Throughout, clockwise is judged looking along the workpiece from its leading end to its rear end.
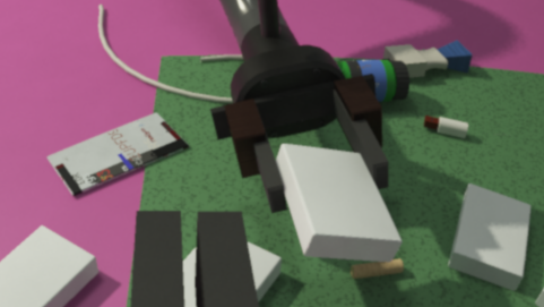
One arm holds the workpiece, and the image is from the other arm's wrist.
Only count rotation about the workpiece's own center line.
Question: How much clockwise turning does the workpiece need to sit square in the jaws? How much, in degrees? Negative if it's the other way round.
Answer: -23
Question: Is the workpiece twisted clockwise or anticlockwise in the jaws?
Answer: clockwise
